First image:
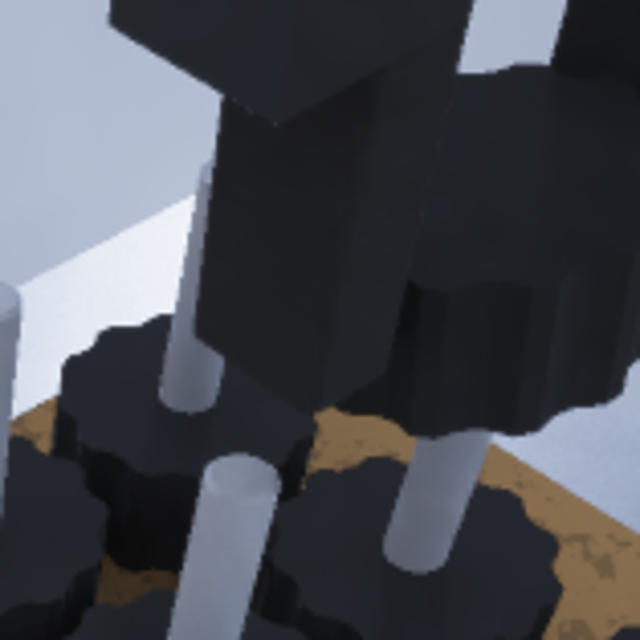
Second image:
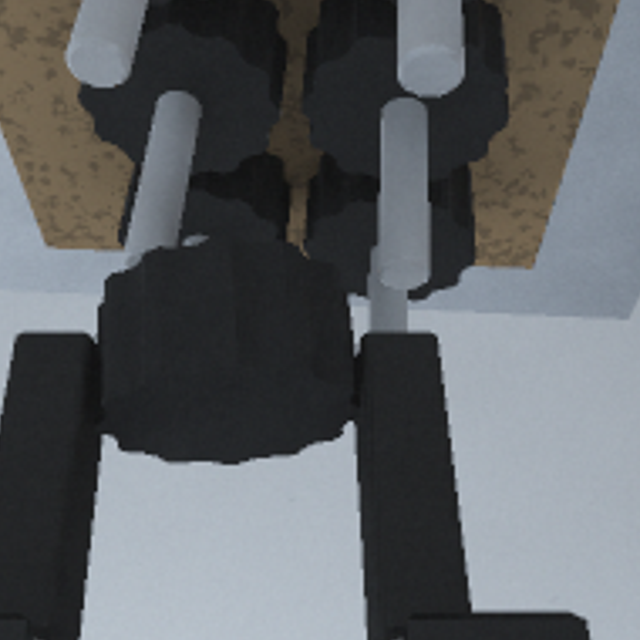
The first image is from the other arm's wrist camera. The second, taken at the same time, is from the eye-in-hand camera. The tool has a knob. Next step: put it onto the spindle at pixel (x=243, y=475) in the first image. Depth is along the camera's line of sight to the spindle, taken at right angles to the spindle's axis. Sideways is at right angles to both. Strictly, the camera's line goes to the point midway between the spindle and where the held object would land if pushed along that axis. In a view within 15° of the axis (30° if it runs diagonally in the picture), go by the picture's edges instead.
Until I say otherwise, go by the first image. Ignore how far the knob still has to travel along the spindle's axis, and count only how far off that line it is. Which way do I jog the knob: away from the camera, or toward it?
toward
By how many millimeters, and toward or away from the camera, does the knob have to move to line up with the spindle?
16.7 mm toward the camera.
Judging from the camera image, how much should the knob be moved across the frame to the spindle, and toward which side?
14.4 mm toward the left
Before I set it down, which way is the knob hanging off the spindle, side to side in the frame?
Right
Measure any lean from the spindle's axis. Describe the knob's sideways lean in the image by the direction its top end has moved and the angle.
Left, 10.0°
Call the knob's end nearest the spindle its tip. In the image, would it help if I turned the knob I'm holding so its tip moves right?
No
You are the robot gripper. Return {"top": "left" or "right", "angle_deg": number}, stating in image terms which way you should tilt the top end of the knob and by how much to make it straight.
{"top": "right", "angle_deg": 10.0}
